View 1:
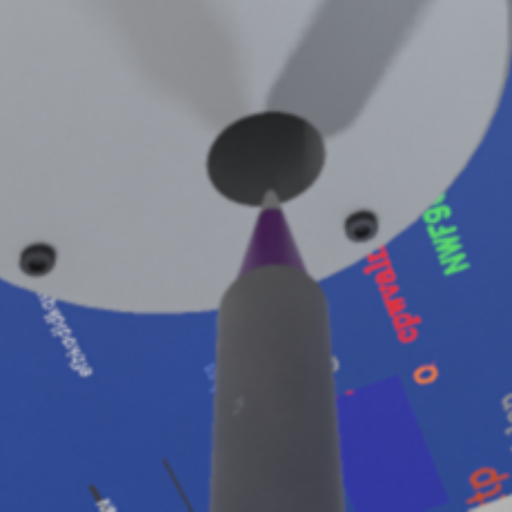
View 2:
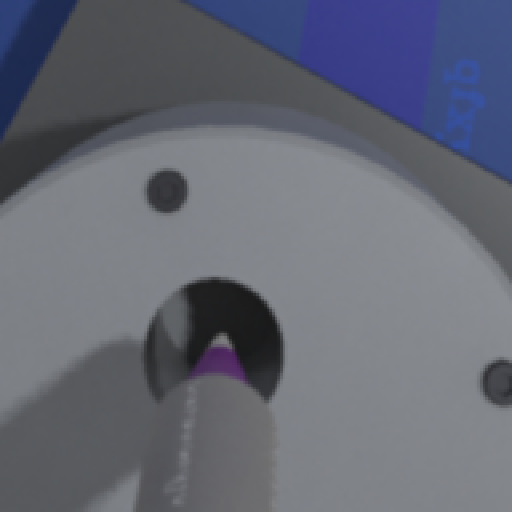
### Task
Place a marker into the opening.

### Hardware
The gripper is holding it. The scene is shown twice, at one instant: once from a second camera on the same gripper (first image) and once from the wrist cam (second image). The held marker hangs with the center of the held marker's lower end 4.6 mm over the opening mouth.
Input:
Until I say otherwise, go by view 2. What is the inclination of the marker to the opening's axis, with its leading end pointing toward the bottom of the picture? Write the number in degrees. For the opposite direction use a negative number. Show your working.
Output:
Leading end at (221, 340)
30 mm back along its center line: (211, 448)
If it were straight, that would be at (216, 393)
The difference has a component of 55.8 px toward the bottom of the picture
At about 9.76 px/mm, that's 55.8 / 9.76 = 5.7 mm
Its tail end leans asin(5.7 / 30) = 11° that way, so its leading end points toward the top of the picture
Answer: -11
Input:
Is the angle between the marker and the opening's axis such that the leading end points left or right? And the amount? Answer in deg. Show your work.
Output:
Leading end at (221, 340)
30 mm back along its center line: (211, 448)
If it were straight, that would be at (216, 393)
The difference has a component of 4.3 px left
At about 8.78 px/mm, that's 4.3 / 8.78 = 0.5 mm
Its tail end leans asin(0.5 / 30) = 1° that way, so its leading end points right
Answer: 1 degree right
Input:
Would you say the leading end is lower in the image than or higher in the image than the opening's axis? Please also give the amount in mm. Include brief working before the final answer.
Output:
Leading end at (221, 340), opening at (213, 354)
Gap along the axis ≈ 4.6 mm
Pushed straight in, it lands at (222, 333)
Its miss has a component of 21.2 px toward the top of the picture
Scale that way ≈ 8.13 px/mm
Offset = 21.2 / 8.13 = 2.6 mm
Answer: 2.6 mm higher
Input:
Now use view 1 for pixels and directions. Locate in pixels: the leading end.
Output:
(270, 194)
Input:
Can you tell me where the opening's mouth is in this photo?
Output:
(266, 159)
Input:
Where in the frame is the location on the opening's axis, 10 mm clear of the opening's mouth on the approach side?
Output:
(272, 204)
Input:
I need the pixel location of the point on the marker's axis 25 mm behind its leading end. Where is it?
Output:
(272, 296)
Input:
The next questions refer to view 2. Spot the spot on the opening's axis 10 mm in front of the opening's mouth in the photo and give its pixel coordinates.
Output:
(212, 370)
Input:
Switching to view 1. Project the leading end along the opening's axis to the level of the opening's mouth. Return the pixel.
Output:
(268, 173)
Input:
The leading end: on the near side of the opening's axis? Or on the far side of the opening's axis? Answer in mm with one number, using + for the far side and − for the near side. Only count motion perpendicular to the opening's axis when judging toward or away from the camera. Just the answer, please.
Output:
+2.8
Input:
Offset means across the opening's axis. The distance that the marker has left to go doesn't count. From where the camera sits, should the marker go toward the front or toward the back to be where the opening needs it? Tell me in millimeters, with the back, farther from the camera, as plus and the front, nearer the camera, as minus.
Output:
-2.8 mm
